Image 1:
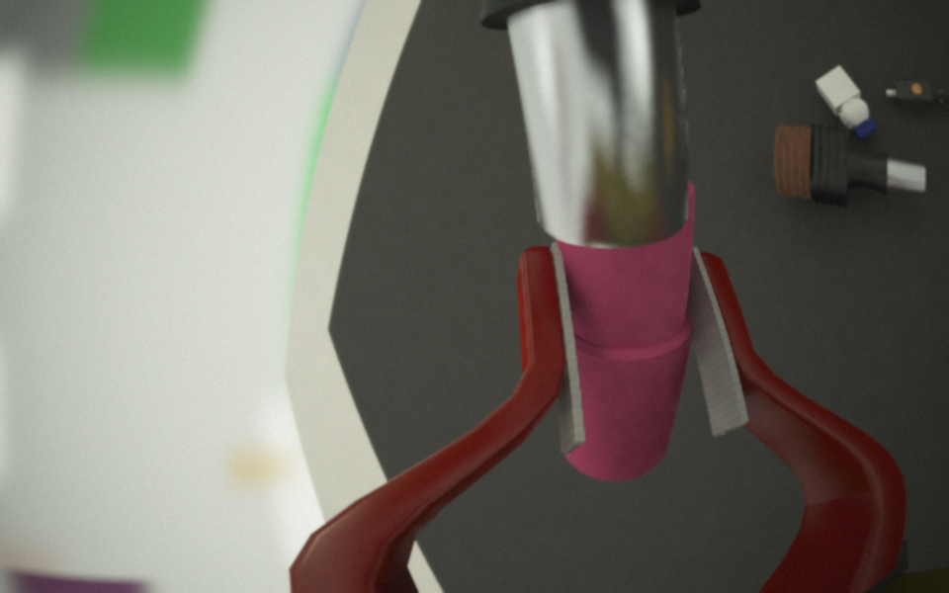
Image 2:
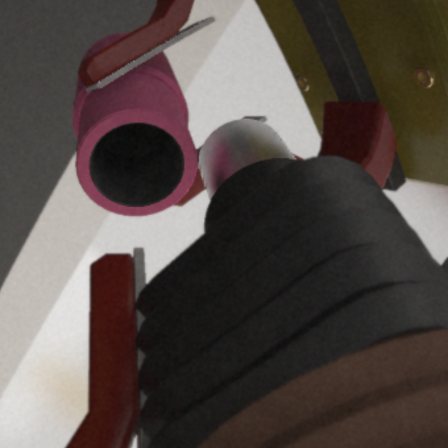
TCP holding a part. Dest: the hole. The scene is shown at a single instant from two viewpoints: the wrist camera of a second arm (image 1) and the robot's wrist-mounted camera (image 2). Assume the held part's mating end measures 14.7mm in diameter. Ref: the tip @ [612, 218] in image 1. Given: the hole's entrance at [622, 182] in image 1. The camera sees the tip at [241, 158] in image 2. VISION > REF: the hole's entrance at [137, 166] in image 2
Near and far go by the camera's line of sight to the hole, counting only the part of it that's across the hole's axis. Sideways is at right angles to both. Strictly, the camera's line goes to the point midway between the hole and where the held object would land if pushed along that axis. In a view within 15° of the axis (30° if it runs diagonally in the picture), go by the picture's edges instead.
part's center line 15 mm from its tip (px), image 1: [598, 61]
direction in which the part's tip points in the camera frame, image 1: [0.18, 0.85, 0.49]
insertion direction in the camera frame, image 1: [0.18, 0.86, 0.49]
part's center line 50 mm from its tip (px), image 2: [349, 404]
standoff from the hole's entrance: 1.0 mm
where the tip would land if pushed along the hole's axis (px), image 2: [240, 155]
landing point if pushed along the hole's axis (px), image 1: [612, 228]
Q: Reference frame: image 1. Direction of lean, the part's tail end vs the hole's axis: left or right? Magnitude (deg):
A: 0 degrees
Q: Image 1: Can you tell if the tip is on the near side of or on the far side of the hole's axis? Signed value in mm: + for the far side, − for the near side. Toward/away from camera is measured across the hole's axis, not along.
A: -17.3
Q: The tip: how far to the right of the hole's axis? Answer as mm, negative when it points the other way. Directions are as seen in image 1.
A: -1.3
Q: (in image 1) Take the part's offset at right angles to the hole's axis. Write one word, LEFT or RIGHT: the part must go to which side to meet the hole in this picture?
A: RIGHT
